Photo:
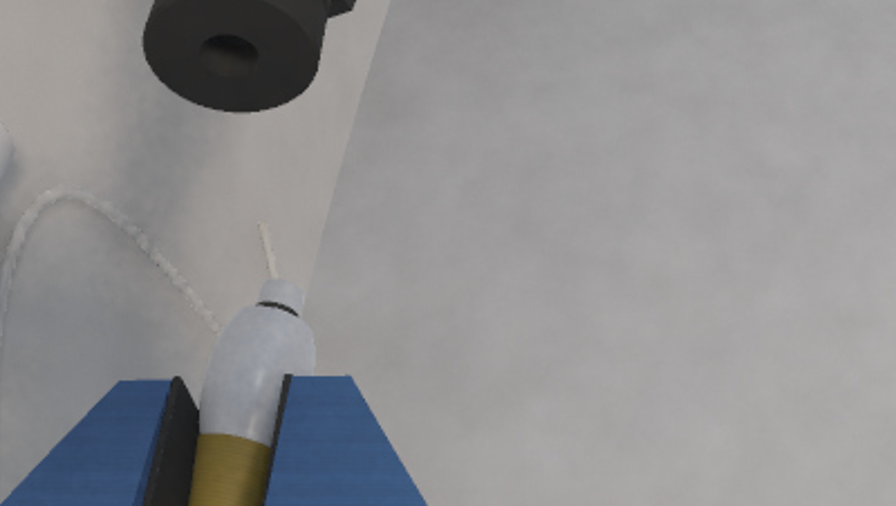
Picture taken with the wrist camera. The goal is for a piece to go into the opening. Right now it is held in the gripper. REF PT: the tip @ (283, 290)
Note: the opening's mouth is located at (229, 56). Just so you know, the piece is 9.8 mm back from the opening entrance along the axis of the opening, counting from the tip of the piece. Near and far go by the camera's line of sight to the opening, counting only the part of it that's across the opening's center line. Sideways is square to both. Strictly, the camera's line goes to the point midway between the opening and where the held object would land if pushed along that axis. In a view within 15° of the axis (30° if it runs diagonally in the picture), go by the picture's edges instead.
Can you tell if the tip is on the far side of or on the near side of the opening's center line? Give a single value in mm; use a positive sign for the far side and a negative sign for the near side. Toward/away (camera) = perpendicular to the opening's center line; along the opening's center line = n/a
+29

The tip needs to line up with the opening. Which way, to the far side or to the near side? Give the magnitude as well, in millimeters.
29 mm to the near side

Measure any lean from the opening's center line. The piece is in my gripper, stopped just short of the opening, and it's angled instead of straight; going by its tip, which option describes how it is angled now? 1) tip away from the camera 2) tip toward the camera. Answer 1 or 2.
2

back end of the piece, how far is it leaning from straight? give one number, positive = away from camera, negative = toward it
+4°
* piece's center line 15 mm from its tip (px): (253, 401)
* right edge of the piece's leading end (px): (305, 296)
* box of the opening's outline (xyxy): [199, 34, 259, 77]
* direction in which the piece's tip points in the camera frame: [0.12, -0.91, 0.41]
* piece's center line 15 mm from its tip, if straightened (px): (270, 402)
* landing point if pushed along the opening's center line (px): (292, 224)
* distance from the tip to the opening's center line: 31 mm
